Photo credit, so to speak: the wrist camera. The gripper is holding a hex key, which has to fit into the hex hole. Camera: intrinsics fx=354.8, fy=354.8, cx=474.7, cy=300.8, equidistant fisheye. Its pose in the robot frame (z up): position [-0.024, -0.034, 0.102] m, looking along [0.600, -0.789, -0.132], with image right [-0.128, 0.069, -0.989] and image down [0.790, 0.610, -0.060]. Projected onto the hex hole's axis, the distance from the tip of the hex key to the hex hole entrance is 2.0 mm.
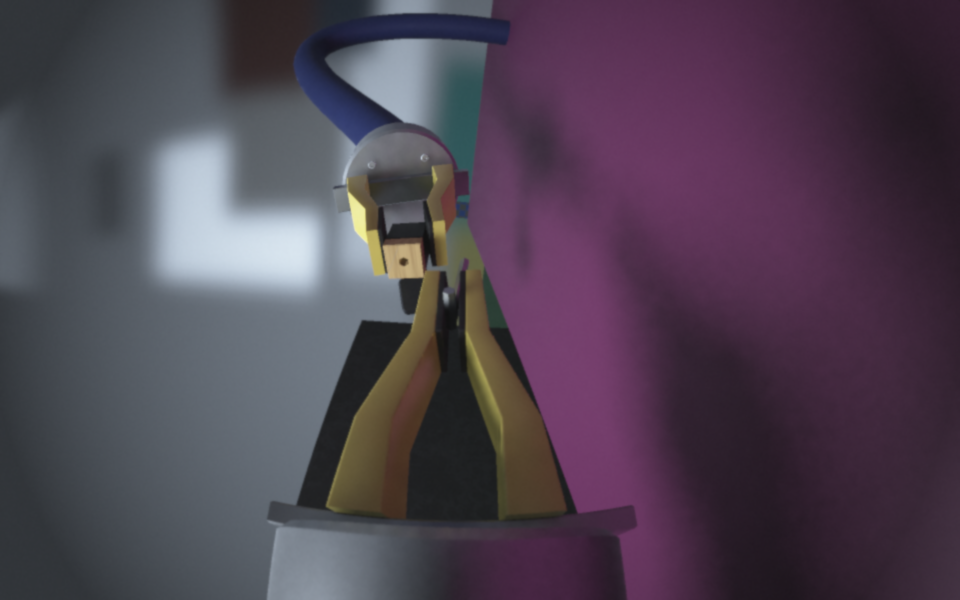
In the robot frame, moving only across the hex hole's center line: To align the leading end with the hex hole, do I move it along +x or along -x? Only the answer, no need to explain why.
+x

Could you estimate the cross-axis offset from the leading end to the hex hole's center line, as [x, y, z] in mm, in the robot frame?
[4.6, -1.5, 26.1]

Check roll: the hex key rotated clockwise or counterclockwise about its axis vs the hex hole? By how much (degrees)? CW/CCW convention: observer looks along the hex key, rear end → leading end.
Can't tell exactly from this view: somewhere between 22.0 deg clockwise and 8.0 deg counterclockwise. A closer look or another angle would help.

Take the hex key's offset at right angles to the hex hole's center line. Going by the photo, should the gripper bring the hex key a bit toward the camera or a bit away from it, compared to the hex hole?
A bit away from the camera, 6.6 mm.

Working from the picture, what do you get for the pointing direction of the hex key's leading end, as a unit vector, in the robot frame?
[-0.04, -0.99, -0.16]

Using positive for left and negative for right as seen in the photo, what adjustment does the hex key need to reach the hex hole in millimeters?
+25.7 mm

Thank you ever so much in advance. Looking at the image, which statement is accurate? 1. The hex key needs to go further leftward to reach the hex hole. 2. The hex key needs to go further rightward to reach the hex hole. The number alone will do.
1

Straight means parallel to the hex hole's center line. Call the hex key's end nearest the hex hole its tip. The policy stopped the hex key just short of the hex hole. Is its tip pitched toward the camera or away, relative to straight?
Its tip is pitched toward the camera.

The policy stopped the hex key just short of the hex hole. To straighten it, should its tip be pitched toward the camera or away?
Its tip should be pitched away from the camera.

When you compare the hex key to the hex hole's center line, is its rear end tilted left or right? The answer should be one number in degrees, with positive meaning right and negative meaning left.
-5.7
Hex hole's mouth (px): (404, 262)
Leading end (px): (464, 261)
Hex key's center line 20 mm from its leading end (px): (458, 289)
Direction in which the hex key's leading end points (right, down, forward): [0.10, -0.63, 0.77]
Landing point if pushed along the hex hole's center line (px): (464, 258)
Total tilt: 6.4 deg
